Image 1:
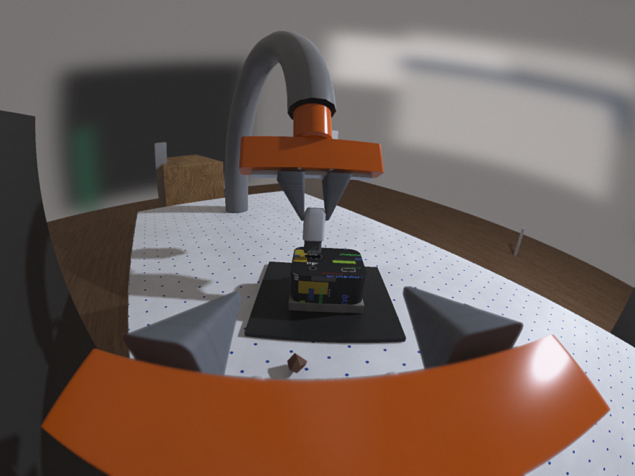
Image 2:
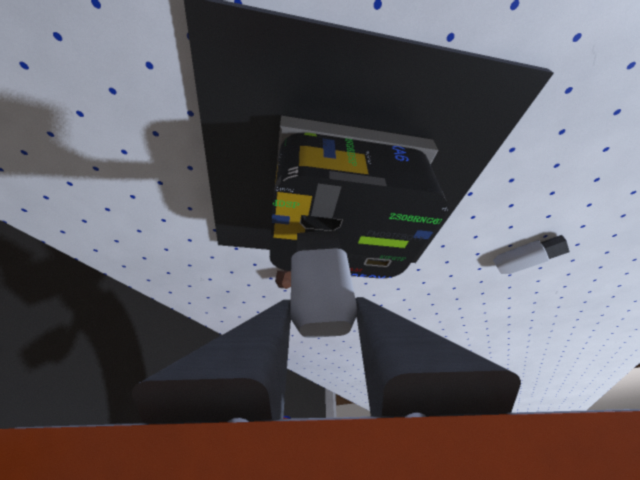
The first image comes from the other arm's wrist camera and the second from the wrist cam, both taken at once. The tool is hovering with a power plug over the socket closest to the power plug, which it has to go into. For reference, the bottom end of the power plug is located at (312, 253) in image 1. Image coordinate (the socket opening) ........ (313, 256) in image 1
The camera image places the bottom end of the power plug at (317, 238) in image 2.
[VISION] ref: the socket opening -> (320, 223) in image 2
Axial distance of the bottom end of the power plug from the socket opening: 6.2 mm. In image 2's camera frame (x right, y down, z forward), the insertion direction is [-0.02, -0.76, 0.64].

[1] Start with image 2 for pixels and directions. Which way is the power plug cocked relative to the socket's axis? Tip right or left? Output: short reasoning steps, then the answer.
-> Tip at (317, 238)
30 mm back along its center line: (321, 286)
If it were straight, that would be at (318, 295)
The difference has a component of 3.3 px right
At about 2.57 px/mm, that's 3.3 / 2.57 = 1.3 mm
Its back end leans asin(1.3 / 30) = 2° that way, so its tip points left
Answer: Left

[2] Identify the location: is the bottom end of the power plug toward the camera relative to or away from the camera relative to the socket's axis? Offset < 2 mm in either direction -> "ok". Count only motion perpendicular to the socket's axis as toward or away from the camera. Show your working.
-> Image 2: tip at (317, 238), socket at (320, 223)
Image 1: tip at (312, 253), socket at (313, 256)
Let g be the gap along the axis, d the offset away from image 2's camera, and s the offset to the right in image 2
s ≈ -1.6 mm
In image 2 it looks 6.6 mm out along the axis: 0.73 g + 0.69 d + 0.01 s = 6.6
In image 1 it looks 4.0 mm out along the axis: 0.89 g - 0.44 d + 0.09 s = 4.0
Solving: g = 6.2 mm, d = 3.1 mm
Answer: Away

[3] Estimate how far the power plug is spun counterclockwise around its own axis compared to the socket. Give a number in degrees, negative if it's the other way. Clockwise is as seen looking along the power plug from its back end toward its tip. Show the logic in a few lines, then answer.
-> Across its tip, its midline runs from (297, 239) to (337, 236)
Matched to the socket, that would run from (297, 236) to (336, 239)
So it's rolled about 11° counterclockwise
Answer: +11

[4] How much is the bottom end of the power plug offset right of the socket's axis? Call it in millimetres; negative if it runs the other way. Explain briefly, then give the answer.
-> Tip at (317, 238), socket at (320, 223)
Gap along the axis ≈ 6.2 mm
Pushed straight in, it lands at (317, 228)
Its miss has a component of 3.5 px left
Scale that way ≈ 2.12 px/mm
Offset = 3.5 / 2.12 = 1.7 mm
Answer: -1.7

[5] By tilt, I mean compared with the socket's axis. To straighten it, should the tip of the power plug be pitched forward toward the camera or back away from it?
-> The tip should be pitched forward toward the camera.
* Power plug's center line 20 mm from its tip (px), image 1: (313, 235)
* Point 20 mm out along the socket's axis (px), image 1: (314, 240)
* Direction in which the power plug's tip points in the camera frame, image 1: [-0.07, 0.98, 0.21]
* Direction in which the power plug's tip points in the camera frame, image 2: [-0.06, -0.63, 0.78]
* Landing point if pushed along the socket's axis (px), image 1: (312, 258)
